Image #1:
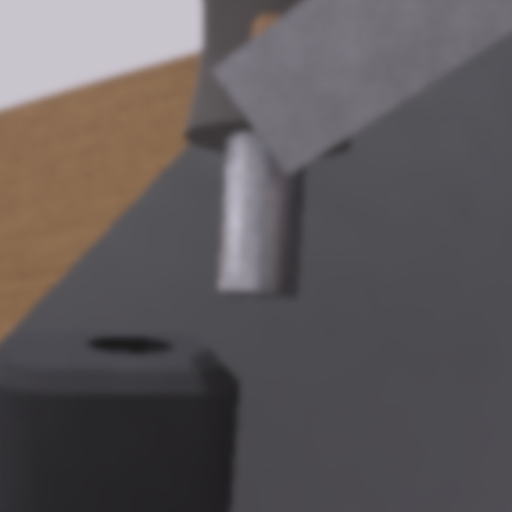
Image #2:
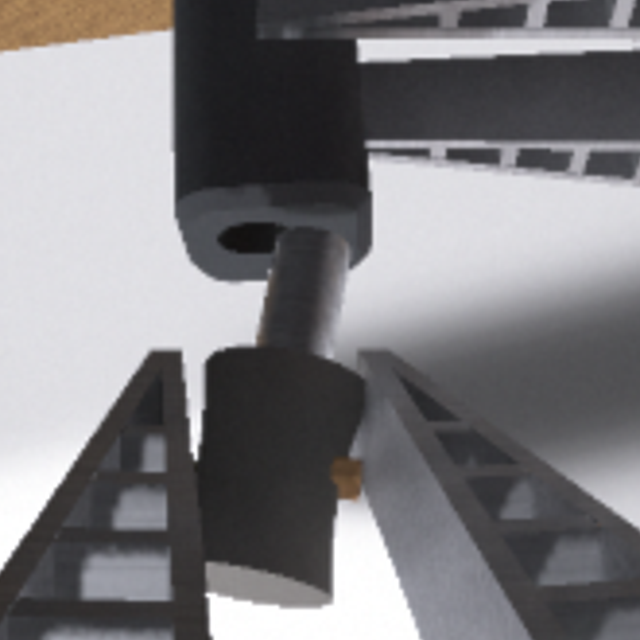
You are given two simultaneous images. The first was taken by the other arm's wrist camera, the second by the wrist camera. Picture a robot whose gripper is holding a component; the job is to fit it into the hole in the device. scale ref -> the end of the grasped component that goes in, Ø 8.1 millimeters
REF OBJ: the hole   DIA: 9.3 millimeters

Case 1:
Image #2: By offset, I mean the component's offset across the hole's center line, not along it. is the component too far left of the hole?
no
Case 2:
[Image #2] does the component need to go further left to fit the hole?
yes
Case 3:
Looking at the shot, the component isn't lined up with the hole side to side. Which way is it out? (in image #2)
Right
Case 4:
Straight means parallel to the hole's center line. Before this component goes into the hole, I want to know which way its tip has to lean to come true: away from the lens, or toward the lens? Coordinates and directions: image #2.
Toward the lens
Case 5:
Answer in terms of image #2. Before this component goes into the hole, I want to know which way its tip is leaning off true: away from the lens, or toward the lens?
Away from the lens
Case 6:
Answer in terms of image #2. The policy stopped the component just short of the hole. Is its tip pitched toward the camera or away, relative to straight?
Its tip is pitched away from the camera.
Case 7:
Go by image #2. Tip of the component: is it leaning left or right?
Right.
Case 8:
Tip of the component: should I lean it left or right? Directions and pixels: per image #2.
Left.
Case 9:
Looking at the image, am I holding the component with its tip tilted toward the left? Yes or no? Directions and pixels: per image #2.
No
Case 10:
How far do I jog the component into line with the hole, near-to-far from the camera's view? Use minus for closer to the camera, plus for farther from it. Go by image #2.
+12.2 mm
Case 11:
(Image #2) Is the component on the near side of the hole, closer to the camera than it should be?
Yes
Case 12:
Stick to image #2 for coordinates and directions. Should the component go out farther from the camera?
Yes
